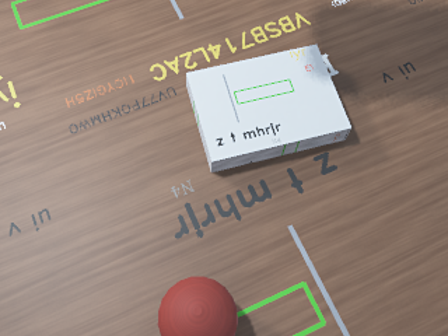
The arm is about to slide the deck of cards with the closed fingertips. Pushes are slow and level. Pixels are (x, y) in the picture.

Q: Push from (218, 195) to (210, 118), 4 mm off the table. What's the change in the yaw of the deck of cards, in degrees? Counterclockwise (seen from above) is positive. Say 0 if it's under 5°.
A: -33
